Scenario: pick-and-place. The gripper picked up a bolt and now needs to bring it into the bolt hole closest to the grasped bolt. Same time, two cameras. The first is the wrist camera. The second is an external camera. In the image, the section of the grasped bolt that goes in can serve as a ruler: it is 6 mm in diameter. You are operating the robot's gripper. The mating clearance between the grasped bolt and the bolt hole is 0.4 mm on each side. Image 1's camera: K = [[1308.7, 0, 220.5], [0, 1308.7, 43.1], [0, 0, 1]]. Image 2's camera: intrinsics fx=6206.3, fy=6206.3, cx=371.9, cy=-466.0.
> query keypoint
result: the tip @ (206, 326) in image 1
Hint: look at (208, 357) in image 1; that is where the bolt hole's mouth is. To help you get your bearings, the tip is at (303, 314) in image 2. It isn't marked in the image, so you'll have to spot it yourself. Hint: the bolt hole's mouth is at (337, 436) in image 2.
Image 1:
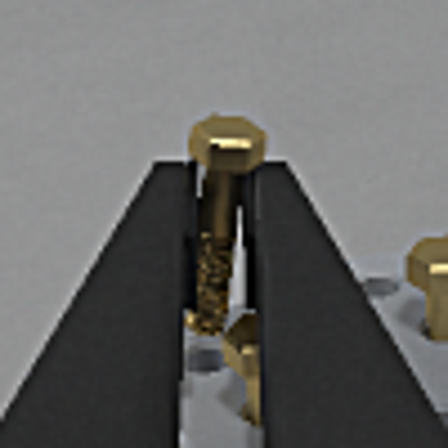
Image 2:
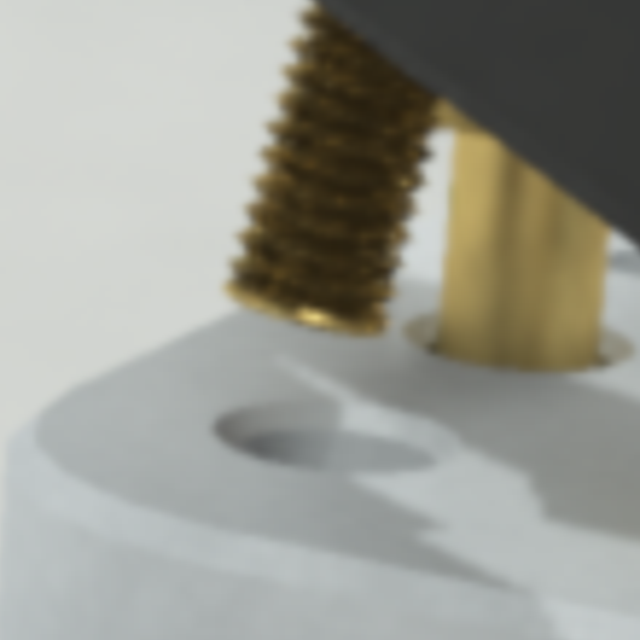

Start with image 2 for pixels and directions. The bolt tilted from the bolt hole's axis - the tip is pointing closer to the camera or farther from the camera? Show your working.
If it were straight, the bolt would be seen about 75° from end-on
It's seen about 82° from end-on
Its tail end leans 82 - 75 = 7° farther from the camera, so its tip points closer to the camera
Answer: Closer
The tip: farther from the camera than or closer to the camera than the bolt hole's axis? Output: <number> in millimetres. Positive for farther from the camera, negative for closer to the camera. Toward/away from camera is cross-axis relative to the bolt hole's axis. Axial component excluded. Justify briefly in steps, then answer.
Image 2: tip at (303, 314), bolt hole at (337, 436)
Image 1: tip at (206, 326), bolt hole at (208, 357)
Let g be the gap along the axis, d the offset away from image 2's camera, and s the offset to the right in image 2
s ≈ -1.5 mm
In image 2 it looks 4.0 mm out along the axis: 0.96 g + 0.28 d = 4.0
In image 1 it looks 0.3 mm across the axis (right is positive): 0.64 d + 0.77 s = 0.3
Solving: g = 3.5 mm, d = 2.3 mm
Answer: +2.3
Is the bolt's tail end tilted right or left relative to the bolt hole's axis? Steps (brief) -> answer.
Tip at (303, 314)
10 mm back along its center line: (380, 26)
If it were straight, that would be at (326, 23)
The difference has a component of 54.8 px right
At about 29.92 px/mm, that's 54.8 / 29.92 = 1.8 mm
Its tail end leans asin(1.8 / 10) = 10° that way, so its tip points left
Answer: Right
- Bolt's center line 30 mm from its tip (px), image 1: (228, 138)
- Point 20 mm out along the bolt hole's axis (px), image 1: (191, 234)
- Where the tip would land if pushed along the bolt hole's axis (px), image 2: (295, 414)
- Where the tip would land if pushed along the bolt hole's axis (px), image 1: (208, 347)
